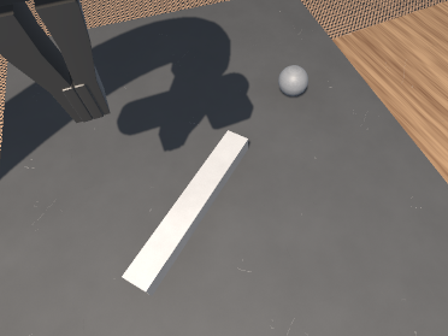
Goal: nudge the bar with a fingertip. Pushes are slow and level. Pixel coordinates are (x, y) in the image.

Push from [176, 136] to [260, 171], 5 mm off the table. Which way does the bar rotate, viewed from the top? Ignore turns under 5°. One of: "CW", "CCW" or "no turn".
CW

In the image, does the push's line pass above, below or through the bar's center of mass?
Above it
